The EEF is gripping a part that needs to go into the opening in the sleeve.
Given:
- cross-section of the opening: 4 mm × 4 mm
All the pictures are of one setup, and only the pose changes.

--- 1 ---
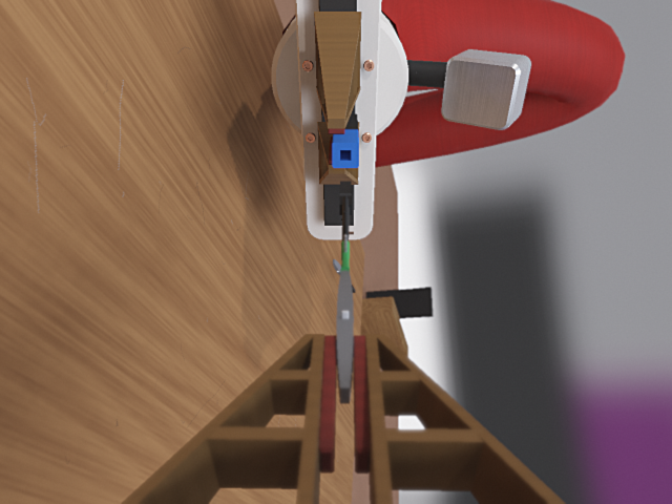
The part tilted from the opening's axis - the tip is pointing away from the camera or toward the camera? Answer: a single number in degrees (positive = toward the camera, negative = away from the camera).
0
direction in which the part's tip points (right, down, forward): [0.02, -0.55, 0.83]

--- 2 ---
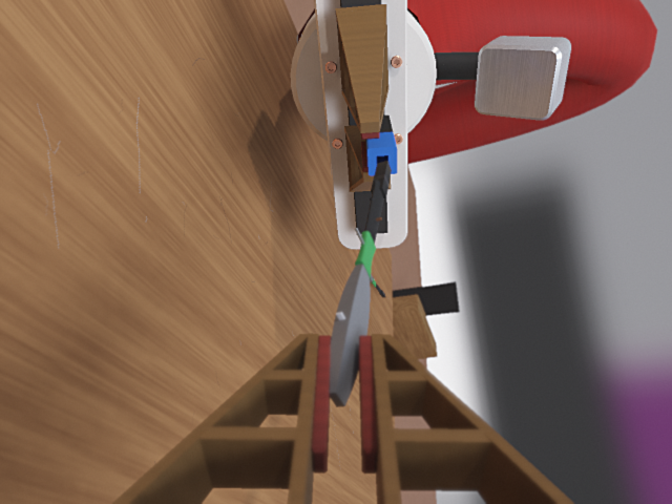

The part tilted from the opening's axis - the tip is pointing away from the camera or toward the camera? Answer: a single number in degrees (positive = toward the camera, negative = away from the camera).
4
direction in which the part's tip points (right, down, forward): [0.18, -0.63, 0.76]

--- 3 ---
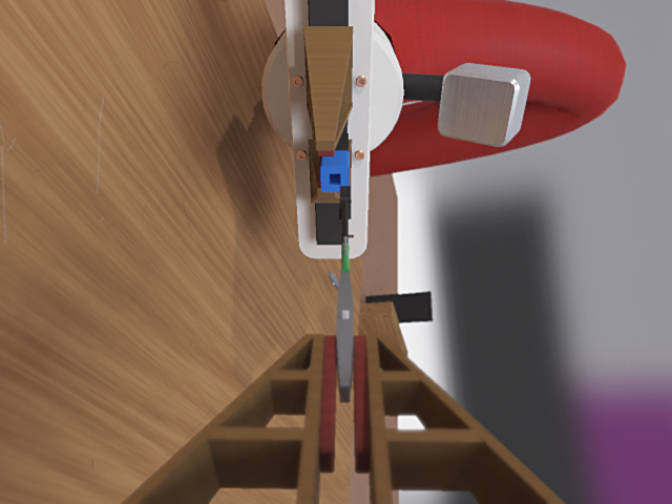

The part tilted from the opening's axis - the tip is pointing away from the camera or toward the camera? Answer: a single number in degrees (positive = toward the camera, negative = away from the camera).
-1
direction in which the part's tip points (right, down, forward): [0.02, -0.53, 0.85]

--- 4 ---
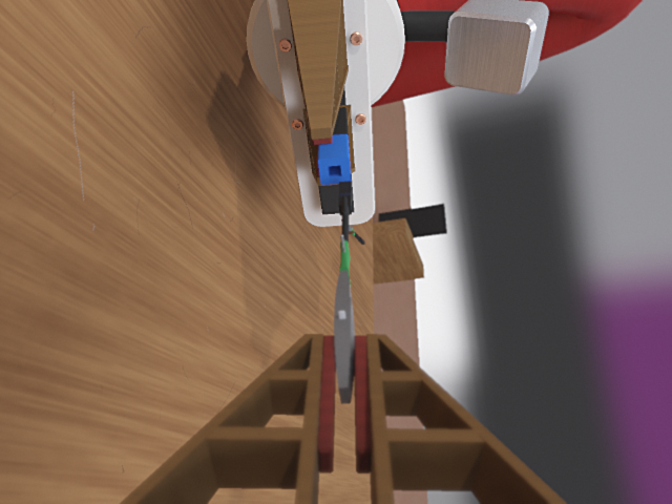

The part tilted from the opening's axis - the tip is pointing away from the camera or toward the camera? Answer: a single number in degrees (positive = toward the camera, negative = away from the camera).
-10
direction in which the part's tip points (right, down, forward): [0.02, -0.55, 0.83]

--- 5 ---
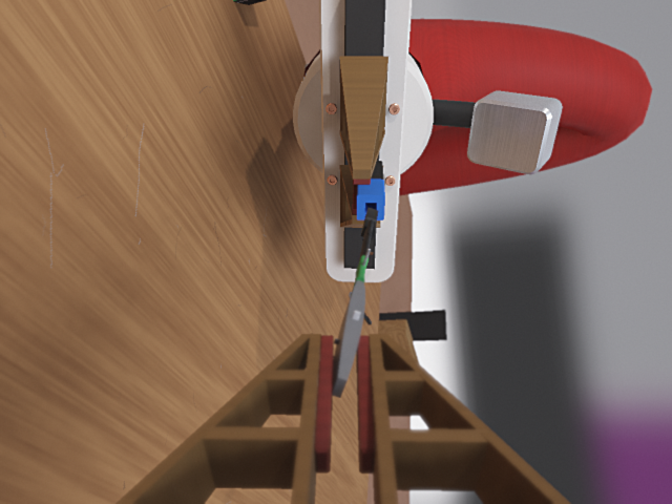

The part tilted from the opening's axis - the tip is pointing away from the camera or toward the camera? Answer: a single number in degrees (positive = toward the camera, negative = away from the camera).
-6
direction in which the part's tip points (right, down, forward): [0.13, -0.43, 0.89]

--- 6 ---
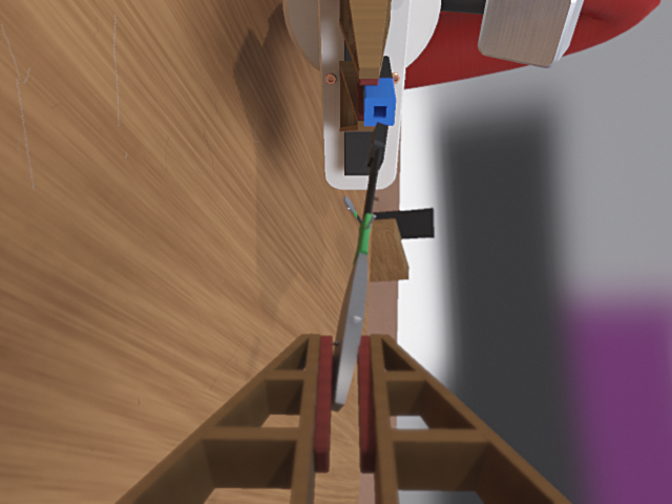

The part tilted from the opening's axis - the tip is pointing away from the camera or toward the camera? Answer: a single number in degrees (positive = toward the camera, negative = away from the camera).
6
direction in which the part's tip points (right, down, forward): [0.15, -0.76, 0.63]
